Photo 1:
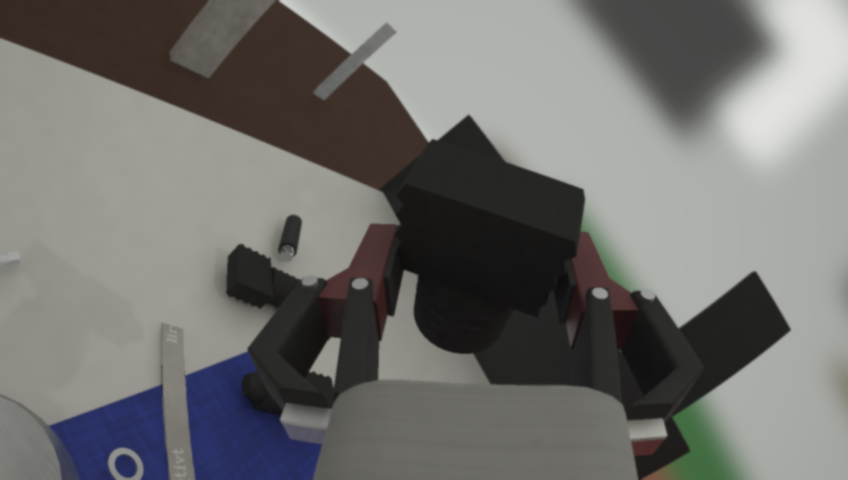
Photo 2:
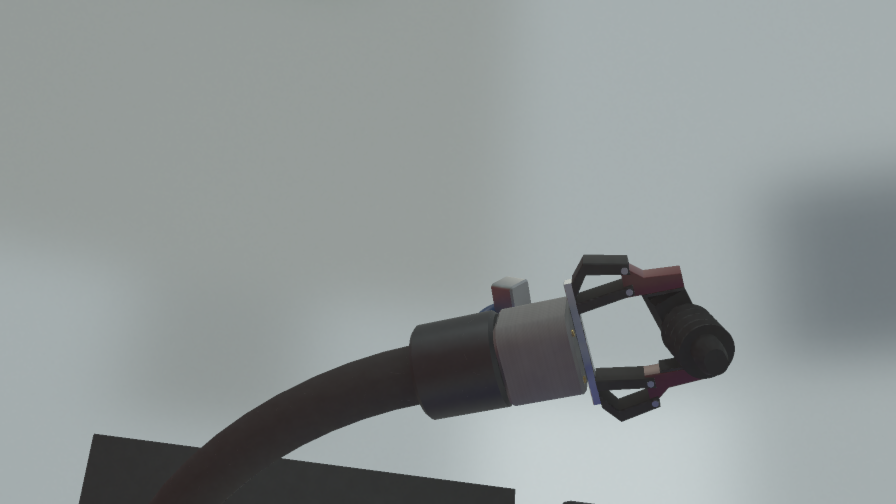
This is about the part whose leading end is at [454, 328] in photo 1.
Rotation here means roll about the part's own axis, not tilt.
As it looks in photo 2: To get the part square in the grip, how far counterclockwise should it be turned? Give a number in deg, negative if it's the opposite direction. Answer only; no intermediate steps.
-15

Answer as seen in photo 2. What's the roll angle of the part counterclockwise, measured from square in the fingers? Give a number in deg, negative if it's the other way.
15

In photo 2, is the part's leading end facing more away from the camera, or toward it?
Toward

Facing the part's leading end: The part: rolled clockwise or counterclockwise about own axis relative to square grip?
Counterclockwise

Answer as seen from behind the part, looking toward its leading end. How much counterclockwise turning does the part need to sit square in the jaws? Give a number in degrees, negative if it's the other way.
15
